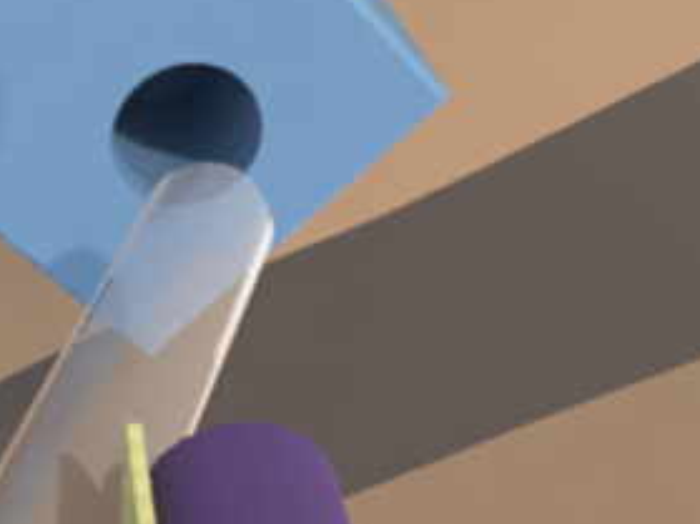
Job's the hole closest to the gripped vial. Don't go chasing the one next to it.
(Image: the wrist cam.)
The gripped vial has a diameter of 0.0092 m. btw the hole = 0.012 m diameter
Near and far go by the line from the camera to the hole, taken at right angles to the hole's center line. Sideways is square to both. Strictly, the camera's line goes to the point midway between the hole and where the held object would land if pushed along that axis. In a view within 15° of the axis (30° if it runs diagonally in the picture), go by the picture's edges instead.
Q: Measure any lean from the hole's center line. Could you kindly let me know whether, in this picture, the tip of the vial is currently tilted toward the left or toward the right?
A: The tip is tilted toward the right.

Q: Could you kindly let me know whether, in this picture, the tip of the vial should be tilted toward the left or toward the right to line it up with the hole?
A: The tip should be tilted toward the left.
